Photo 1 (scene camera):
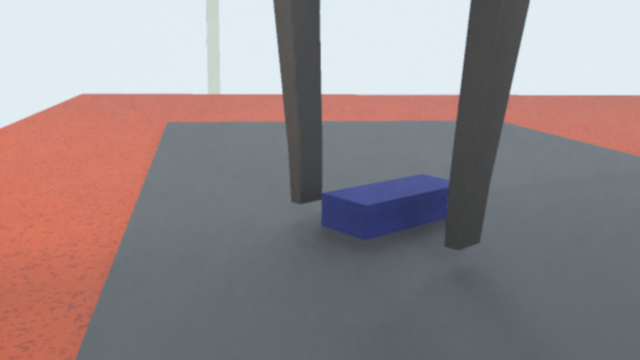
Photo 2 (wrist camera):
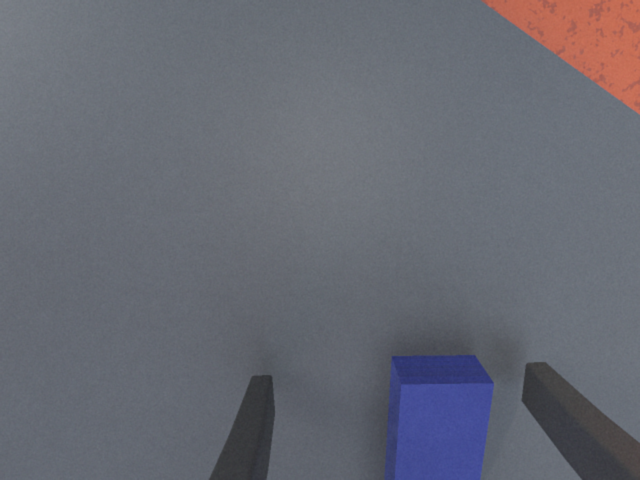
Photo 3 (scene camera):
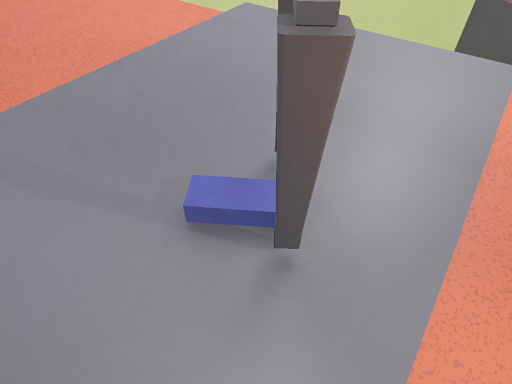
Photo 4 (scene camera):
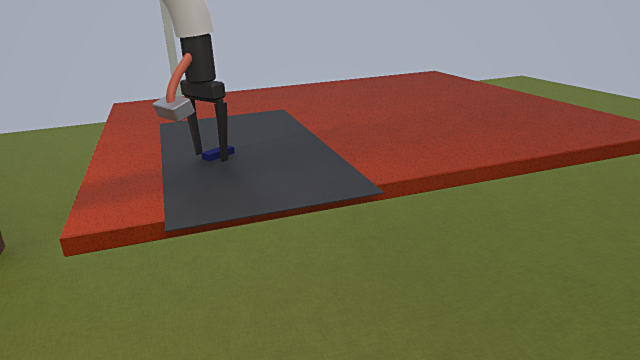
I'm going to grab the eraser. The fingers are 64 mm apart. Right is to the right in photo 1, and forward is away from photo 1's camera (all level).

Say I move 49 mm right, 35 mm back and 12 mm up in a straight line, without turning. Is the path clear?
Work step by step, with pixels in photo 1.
Path of the gripper's tip: [375, 220] to [560, 217]
Height above the table: 6 mm to 18 mm
After 12 mm, a finger hits the eraser at [326, 192].
Answer: No.
